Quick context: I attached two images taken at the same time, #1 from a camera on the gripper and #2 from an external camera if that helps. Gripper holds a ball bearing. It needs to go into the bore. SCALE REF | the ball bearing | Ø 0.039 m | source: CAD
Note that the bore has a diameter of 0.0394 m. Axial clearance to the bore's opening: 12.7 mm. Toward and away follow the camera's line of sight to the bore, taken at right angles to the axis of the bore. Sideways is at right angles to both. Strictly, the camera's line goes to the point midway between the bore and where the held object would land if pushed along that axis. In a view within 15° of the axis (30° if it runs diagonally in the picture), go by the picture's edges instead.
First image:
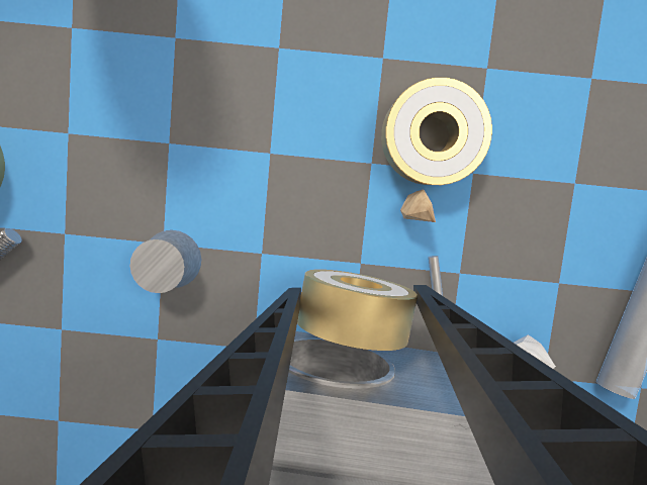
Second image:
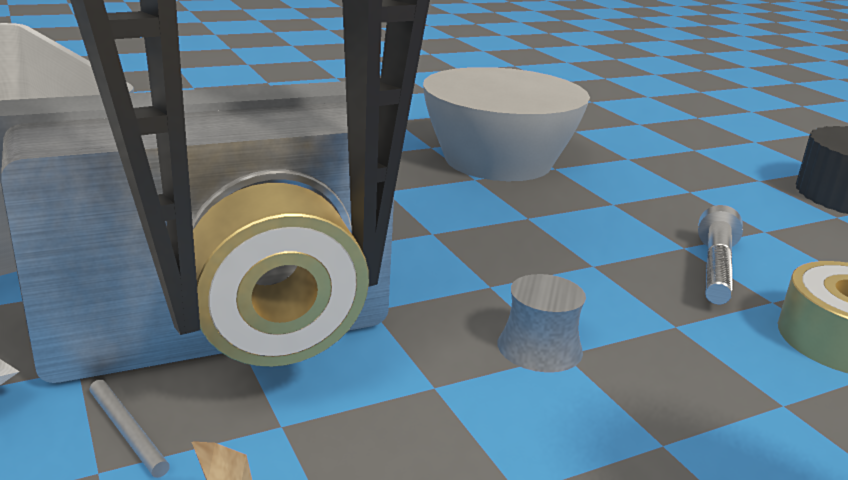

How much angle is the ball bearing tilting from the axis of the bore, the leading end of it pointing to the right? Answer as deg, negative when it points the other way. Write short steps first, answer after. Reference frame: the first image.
Leading end at (351, 330)
10 mm back along its center line: (357, 302)
If it were straight, that would be at (356, 302)
The difference has a component of 1.1 px to the right
At about 2.92 px/mm, that's 1.1 / 2.92 = 0.4 mm
Its tail end leans asin(0.4 / 10) = 2° that way, so its leading end points to the left
Answer: -2

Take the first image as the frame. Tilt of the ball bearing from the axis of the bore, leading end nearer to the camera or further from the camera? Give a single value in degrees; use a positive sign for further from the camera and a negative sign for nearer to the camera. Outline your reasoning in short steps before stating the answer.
If it were straight, the ball bearing would be seen about 74° from end-on
It's seen about 75° from end-on
Its tail end leans 75 - 74 = 1° further from the camera, so its leading end points nearer to the camera
Answer: -1

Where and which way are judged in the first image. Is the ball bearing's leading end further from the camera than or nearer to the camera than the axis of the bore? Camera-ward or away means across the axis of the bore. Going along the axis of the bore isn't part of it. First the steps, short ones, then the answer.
The first image: leading end at (351, 330), bore at (335, 358)
The second image: leading end at (269, 258), bore at (272, 251)
Let g be the gap along the axis, d the offset away from the first image's camera, and s the offset to the right in the first image
s ≈ 4.2 mm
In the first image it looks 10.4 mm out along the axis: 0.94 g + 0.34 d = 10.4
In the second image it looks 1.1 mm out along the axis: 0.5 g + 0.76 d - 0.41 s = 1.1
Solving: g = 12.8 mm, d = -4.7 mm
Answer: Nearer

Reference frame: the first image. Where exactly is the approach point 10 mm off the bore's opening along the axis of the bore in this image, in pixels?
(339, 331)

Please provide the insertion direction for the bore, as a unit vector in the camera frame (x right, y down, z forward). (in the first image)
[-0.14, 0.98, 0.12]

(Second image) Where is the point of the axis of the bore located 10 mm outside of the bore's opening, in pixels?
(282, 269)

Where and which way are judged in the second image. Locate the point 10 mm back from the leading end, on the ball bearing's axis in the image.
(278, 278)

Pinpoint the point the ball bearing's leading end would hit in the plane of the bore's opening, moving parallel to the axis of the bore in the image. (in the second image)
(256, 235)

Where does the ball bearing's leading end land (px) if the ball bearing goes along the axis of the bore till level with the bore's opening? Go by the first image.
(346, 365)

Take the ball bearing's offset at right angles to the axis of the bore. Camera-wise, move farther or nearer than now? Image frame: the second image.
Farther

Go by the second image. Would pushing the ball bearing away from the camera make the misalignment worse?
No
